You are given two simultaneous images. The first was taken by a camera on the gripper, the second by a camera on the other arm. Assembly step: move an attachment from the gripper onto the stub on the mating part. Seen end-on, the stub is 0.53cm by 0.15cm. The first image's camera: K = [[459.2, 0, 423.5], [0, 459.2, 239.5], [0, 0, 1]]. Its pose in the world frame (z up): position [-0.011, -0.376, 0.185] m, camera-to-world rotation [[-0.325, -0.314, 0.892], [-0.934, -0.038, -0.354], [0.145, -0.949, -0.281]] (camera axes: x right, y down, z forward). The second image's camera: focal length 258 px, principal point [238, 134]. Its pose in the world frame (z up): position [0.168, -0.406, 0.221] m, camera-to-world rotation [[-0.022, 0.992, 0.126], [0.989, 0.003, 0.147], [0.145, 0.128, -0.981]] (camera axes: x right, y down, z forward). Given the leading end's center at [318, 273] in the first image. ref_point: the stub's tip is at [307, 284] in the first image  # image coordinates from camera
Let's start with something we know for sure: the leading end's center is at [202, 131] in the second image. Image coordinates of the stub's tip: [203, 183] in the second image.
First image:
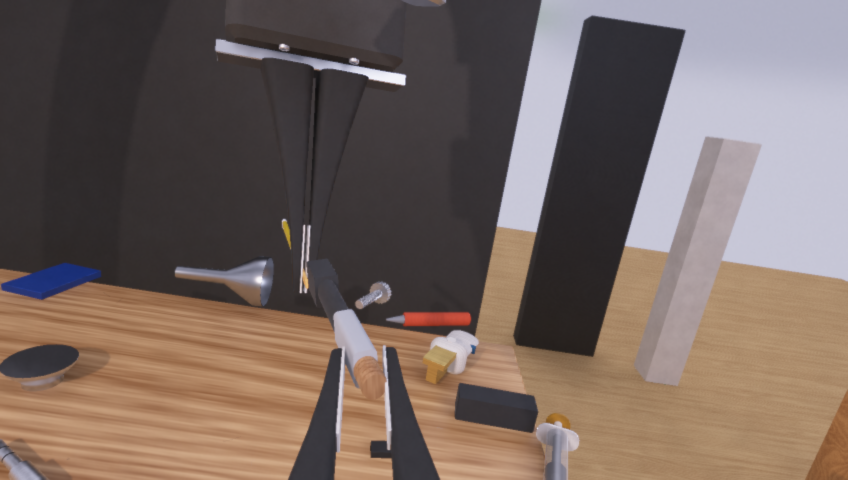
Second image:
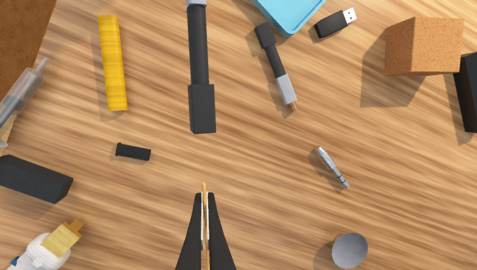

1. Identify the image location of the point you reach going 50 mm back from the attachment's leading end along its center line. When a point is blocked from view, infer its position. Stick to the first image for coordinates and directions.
[344, 325]
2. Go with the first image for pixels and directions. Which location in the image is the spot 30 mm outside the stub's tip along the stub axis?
[316, 310]
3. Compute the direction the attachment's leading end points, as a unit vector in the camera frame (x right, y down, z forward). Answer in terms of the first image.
[-0.38, -0.30, 0.88]
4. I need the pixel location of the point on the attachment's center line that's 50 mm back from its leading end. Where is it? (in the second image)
[196, 11]
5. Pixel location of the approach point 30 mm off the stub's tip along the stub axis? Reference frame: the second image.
[201, 125]
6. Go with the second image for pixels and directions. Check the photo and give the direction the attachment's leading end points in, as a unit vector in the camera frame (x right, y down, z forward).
[0.03, 0.99, 0.16]
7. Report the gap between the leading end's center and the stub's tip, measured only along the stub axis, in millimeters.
29.2 mm
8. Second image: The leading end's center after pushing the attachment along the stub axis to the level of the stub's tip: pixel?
[205, 195]
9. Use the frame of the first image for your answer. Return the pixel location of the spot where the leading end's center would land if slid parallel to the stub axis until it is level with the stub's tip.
[308, 251]
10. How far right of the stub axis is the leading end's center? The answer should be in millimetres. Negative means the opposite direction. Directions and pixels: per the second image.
0.7
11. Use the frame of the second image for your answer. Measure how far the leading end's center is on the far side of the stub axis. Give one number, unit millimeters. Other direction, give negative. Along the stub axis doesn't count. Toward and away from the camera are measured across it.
-17.7
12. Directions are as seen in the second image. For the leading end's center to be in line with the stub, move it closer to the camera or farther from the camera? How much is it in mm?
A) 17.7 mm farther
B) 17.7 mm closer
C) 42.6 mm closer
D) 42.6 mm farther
A
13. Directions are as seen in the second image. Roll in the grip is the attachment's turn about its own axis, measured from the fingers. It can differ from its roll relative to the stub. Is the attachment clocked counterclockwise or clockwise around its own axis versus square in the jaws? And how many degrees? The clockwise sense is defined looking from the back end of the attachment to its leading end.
counterclockwise, 3 degrees
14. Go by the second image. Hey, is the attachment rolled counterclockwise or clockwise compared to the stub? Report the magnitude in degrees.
counterclockwise, 2 degrees
